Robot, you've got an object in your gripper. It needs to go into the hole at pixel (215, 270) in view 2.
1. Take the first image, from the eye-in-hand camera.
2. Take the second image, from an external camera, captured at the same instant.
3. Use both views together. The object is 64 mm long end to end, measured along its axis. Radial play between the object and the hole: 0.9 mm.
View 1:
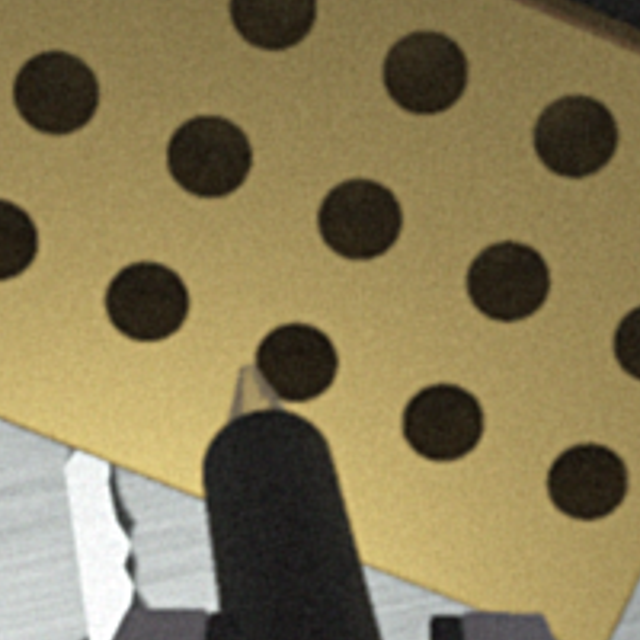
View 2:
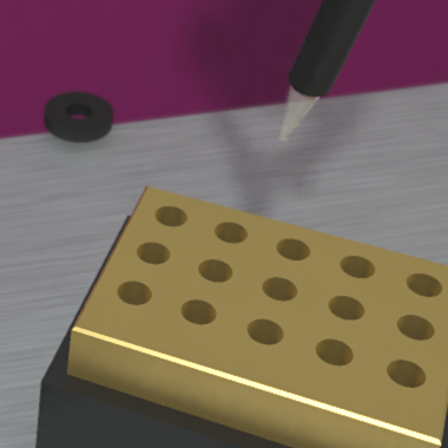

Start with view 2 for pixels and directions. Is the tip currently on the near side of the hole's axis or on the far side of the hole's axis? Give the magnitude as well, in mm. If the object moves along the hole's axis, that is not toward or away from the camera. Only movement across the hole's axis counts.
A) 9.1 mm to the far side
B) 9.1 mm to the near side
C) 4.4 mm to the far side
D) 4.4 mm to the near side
D
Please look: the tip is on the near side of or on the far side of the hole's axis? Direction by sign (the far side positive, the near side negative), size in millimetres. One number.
-4.4
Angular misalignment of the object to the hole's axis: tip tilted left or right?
left
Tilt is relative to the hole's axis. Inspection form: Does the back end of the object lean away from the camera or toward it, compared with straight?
The back end leans 3° toward the camera.
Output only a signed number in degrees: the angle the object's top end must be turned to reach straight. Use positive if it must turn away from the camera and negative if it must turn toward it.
3
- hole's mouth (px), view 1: (209, 157)
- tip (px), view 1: (247, 371)
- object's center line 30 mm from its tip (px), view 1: (287, 566)
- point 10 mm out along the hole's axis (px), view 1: (202, 180)
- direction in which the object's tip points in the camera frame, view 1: [-0.15, -0.29, 0.95]
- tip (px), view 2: (281, 139)
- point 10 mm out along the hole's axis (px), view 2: (221, 241)
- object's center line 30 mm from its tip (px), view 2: (334, 31)
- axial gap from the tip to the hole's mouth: 47.0 mm
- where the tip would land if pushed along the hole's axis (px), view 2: (244, 288)
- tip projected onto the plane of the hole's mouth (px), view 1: (271, 220)
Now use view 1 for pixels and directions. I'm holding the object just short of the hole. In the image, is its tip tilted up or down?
Up
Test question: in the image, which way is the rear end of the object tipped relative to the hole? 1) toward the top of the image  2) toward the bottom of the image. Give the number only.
2
